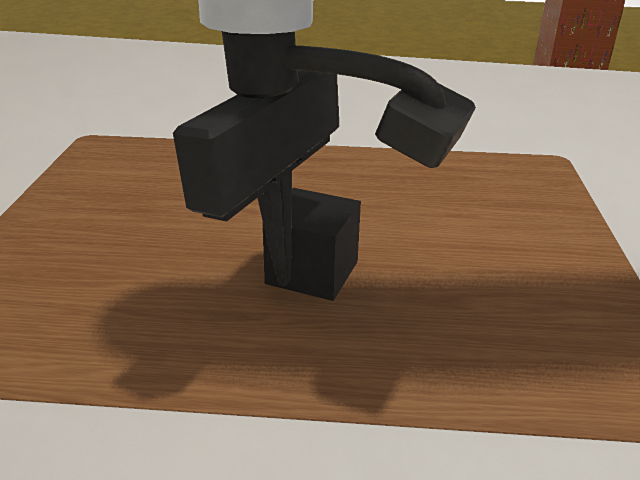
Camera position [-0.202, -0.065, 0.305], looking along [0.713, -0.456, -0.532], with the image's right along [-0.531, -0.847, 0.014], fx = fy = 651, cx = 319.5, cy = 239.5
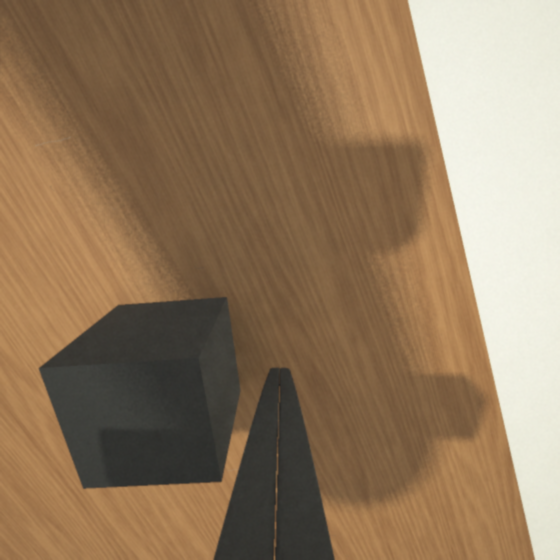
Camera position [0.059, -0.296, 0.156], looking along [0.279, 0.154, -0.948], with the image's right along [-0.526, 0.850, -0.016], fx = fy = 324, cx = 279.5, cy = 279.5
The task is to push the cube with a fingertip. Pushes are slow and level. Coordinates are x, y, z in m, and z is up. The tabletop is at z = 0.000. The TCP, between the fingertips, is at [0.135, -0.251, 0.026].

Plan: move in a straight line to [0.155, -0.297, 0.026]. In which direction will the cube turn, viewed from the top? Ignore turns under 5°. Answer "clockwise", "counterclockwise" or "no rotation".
counterclockwise

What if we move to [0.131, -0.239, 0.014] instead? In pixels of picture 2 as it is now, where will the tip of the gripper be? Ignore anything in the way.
[303, 361]

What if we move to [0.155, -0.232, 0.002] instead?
[290, 387]

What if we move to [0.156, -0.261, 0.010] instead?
[243, 372]
